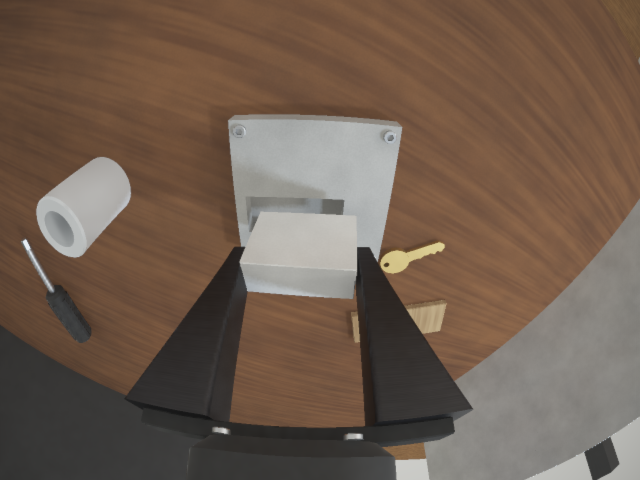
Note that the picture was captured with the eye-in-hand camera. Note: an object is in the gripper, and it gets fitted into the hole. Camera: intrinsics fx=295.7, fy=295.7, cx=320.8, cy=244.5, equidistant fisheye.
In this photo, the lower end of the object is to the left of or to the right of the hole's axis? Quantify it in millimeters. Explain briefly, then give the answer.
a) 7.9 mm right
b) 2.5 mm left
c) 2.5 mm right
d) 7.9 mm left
Leading end at (308, 227), hole at (294, 216)
Gap along the axis ≈ 10.7 mm
Pushed straight in, it lands at (309, 216)
Its miss has a component of 14.7 px right
Scale that way ≈ 1.85 px/mm
Offset = 14.7 / 1.85 = 7.9 mm
Final answer: a

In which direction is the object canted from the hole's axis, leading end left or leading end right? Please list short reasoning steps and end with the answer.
Leading end at (308, 227)
30 mm back along its center line: (300, 269)
If it were straight, that would be at (305, 266)
The difference has a component of 5.4 px left
At about 2.32 px/mm, that's 5.4 / 2.32 = 2.3 mm
Its tail end leans asin(2.3 / 30) = 4° that way, so its leading end points right
Final answer: right

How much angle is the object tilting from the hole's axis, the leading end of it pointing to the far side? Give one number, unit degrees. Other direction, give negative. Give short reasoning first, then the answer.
If it were straight, the object would be seen about 34° from end-on
It's seen about 38° from end-on
Its tail end leans 38 - 34 = 4° to the far side, so its leading end points to the near side
Final answer: -4

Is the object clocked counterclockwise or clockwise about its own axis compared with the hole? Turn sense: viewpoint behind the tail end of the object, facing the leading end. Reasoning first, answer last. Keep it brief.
Across its leading end, its midline runs from (263, 225) to (354, 230)
Matched to the hole, that would run from (263, 223) to (354, 231)
So it's rolled about 3° counterclockwise
Final answer: counterclockwise

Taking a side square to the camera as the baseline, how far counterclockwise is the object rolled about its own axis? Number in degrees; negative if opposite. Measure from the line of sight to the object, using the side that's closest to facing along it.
11

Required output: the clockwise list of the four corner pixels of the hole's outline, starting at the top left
(245, 196), (344, 199), (340, 235), (249, 231)

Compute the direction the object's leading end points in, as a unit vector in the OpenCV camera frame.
[0.09, -0.65, 0.76]

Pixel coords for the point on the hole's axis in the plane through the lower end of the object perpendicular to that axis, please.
(292, 227)
